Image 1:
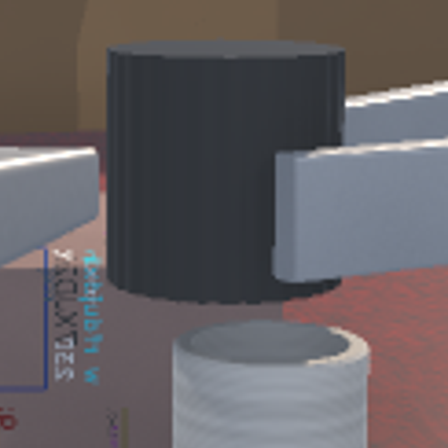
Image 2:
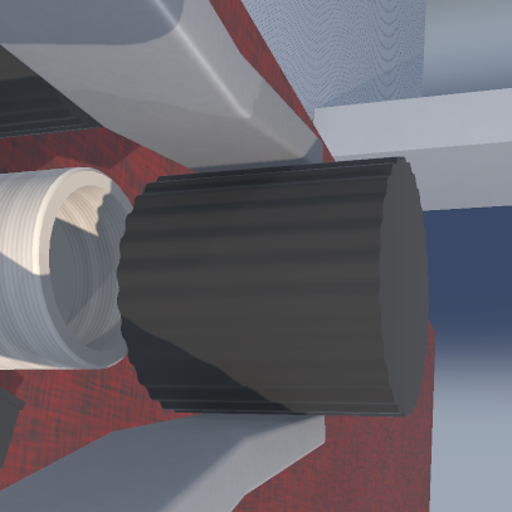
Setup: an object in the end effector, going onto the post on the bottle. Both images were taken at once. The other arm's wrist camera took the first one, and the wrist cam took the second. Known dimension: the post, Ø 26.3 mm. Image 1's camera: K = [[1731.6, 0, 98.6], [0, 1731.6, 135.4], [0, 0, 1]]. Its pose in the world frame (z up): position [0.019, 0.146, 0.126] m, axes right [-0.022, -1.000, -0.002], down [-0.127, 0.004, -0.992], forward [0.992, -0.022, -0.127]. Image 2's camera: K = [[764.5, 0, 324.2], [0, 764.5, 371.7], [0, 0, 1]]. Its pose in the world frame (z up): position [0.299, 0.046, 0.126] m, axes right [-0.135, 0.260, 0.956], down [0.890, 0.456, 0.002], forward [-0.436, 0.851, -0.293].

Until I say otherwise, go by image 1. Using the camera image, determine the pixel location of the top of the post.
(270, 341)
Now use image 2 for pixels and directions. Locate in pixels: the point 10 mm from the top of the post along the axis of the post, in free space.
(169, 266)
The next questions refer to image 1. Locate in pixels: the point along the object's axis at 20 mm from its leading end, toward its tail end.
(224, 131)
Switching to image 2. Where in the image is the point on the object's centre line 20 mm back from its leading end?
(322, 291)
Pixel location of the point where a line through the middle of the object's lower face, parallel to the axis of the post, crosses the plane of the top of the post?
(124, 297)
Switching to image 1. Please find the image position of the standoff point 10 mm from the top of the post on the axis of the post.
(271, 269)
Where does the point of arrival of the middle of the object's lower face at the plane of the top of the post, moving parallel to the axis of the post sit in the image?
(222, 341)
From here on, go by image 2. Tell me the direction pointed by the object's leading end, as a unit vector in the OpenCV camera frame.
[-0.96, 0.00, 0.29]
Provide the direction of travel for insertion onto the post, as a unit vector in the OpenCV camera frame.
[-0.96, 0.00, 0.29]
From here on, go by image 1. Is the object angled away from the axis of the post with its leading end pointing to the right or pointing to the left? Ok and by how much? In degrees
0°
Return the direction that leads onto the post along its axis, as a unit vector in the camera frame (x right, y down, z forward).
[0.00, 0.99, 0.13]
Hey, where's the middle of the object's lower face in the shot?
(223, 278)
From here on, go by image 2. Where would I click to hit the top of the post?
(101, 269)
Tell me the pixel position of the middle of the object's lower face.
(181, 295)
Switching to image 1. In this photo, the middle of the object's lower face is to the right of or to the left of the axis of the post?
left
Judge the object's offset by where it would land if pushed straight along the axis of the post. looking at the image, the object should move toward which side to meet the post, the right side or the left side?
the right side
